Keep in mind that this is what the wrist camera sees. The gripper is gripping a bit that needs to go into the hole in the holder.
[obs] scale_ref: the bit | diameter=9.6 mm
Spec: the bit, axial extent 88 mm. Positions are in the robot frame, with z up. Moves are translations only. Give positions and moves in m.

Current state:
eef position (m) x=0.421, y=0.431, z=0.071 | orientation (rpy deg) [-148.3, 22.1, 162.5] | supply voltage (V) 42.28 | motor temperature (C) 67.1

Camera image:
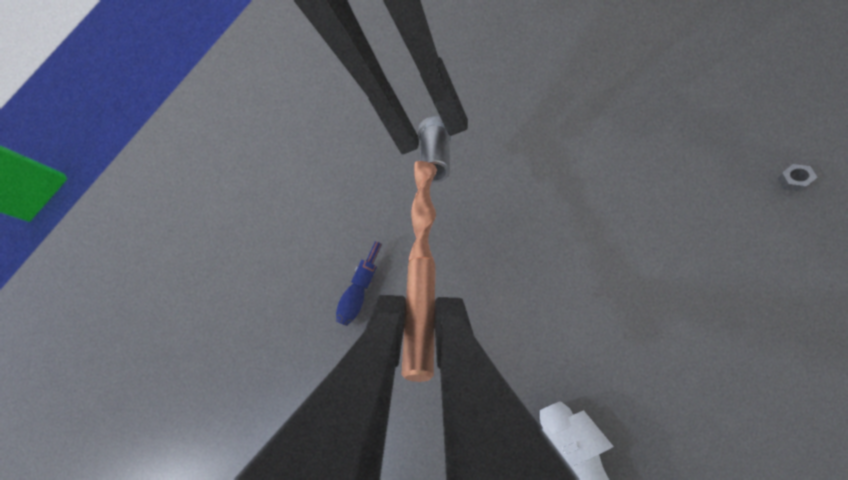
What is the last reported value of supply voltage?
42.28 V
